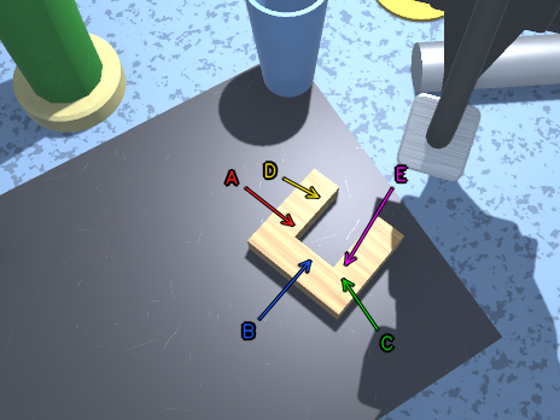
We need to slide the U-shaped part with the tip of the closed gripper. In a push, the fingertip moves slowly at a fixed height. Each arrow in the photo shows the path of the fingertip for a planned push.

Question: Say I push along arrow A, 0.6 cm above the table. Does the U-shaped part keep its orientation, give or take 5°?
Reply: Yes.
